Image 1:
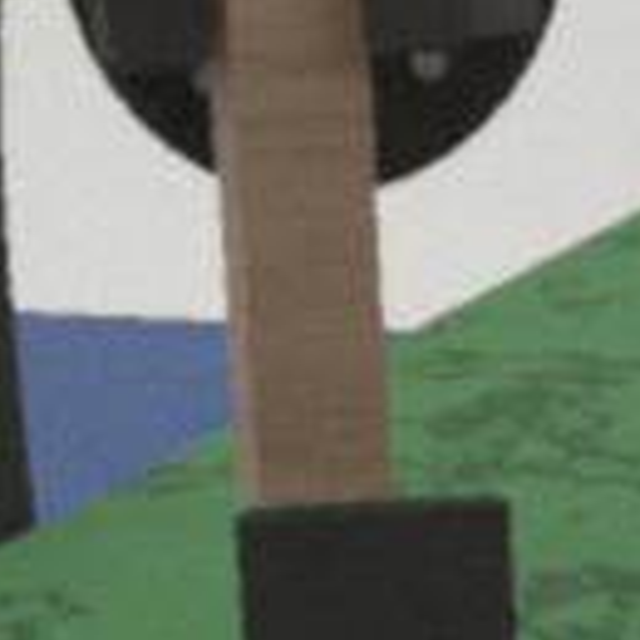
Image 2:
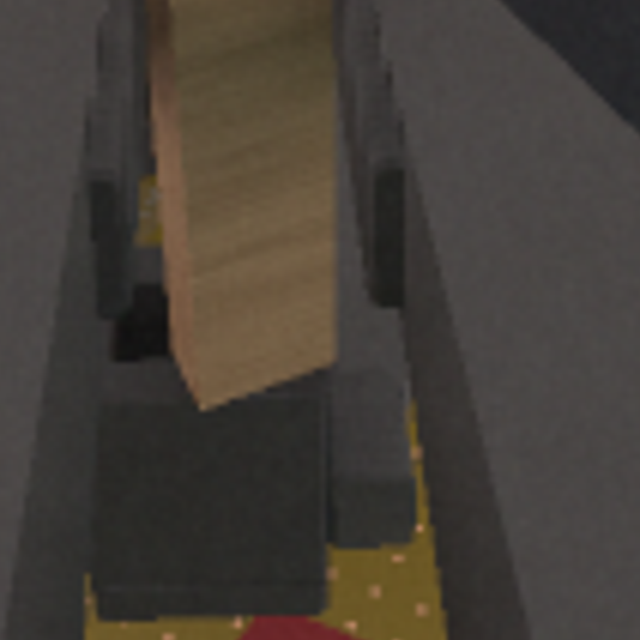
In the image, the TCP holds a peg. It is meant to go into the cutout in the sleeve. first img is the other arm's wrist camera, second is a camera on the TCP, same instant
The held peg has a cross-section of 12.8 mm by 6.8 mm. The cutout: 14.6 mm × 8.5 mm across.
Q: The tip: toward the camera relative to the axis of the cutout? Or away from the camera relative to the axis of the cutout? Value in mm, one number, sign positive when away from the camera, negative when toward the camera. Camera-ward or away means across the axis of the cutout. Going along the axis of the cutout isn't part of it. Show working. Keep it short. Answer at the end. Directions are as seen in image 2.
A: Image 2: tip at (253, 356), cutout at (194, 317)
Image 1: tip at (315, 498), cutout at (372, 503)
Let g be the gap along the axis, d the offset away from image 2's camera, and s the offset to the right in image 2
s ≈ 5.1 mm
In image 2 it looks -3.8 mm out along the axis: 0.6 g + 0.8 d - 0.02 s = -3.8
In image 1 it looks 0.7 mm out along the axis: 1.0 g - 0.04 d = 0.7
Solving: g = 0.5 mm, d = -5.0 mm
So: -5.0
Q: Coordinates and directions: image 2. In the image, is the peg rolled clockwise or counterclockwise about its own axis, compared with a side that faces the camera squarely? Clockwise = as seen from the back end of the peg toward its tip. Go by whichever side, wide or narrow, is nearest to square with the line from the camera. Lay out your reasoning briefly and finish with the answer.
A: Across its tip, its midline runs from (186, 380) to (319, 333)
Square to the camera, that would run from (181, 359) to (325, 354)
So it's rolled about 21° counterclockwise
So: Counterclockwise
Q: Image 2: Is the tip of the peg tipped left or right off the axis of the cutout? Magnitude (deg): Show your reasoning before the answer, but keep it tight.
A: Tip at (253, 356)
30 mm back along its center line: (243, 128)
If it were straight, that would be at (243, 128)
The difference has a component of 0.0 px left
At about 12.66 px/mm, that's 0.0 / 12.66 = 0.0 mm
Its back end leans asin(0.0 / 30) = 0° that way
So: 0°
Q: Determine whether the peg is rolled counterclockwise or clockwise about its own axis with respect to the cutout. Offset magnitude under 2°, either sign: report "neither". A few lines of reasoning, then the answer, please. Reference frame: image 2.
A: Across its tip, its midline runs from (186, 380) to (319, 333)
Matched to the cutout, that would run from (181, 359) to (325, 354)
So it's rolled about 21° counterclockwise
So: Counterclockwise
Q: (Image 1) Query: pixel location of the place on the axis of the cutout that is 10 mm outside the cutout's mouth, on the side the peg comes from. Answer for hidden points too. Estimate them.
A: (365, 390)
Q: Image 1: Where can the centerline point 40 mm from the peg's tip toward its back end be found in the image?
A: (287, 50)
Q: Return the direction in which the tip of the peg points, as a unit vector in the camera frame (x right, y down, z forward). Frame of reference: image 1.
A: [0.06, 0.99, 0.13]
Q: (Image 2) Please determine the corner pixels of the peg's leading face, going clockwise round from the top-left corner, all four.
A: (172, 350), (304, 304), (334, 362), (200, 410)
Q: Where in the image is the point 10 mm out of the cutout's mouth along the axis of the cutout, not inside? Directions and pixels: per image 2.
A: (188, 247)
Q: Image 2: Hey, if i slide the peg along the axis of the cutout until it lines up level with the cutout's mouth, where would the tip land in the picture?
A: (253, 360)
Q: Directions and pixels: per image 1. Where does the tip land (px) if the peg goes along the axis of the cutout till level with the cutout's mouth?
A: (316, 504)
